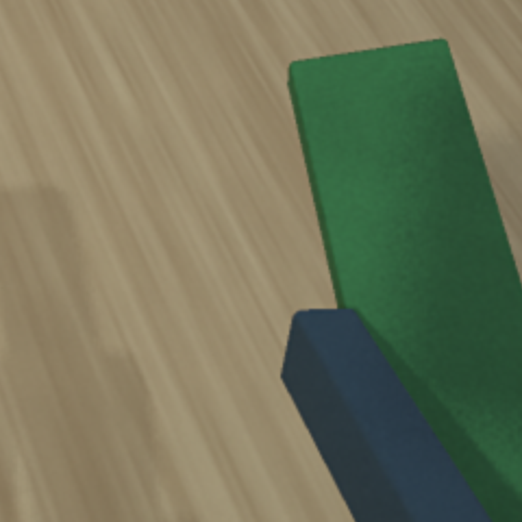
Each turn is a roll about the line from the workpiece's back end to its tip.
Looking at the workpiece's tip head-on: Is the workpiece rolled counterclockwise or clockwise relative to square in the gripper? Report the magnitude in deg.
16° clockwise
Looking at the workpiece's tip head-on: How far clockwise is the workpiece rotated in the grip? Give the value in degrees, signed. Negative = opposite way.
16
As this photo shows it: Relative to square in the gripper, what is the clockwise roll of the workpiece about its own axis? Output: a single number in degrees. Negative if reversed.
-16
